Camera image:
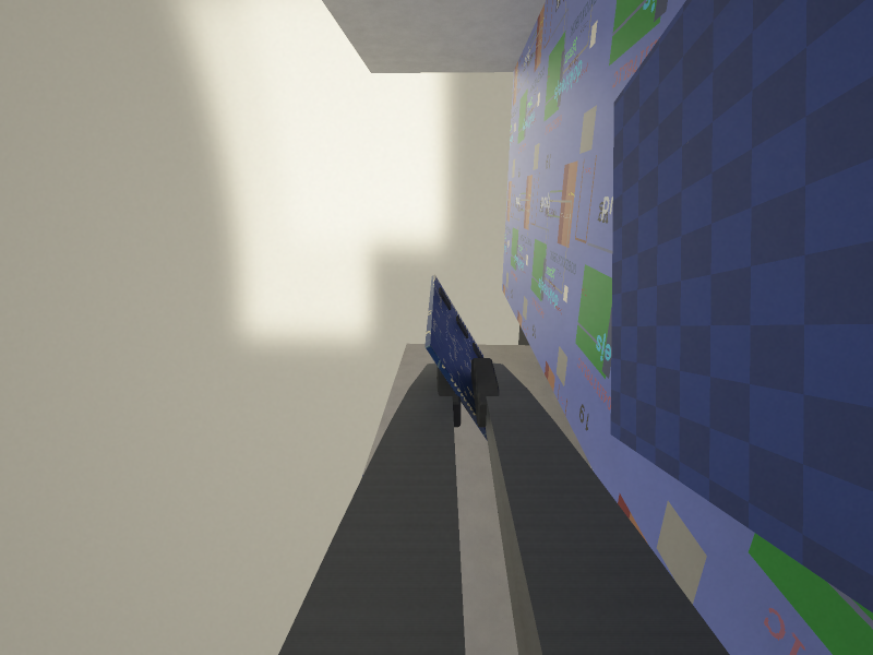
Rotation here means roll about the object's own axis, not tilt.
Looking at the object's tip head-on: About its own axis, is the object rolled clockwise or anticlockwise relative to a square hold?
Clockwise

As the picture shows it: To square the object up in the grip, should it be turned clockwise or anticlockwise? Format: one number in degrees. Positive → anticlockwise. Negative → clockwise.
-30

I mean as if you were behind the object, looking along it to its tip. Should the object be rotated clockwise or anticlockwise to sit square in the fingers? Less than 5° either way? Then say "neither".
Clockwise

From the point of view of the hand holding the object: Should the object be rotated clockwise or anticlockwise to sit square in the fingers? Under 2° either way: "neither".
Clockwise
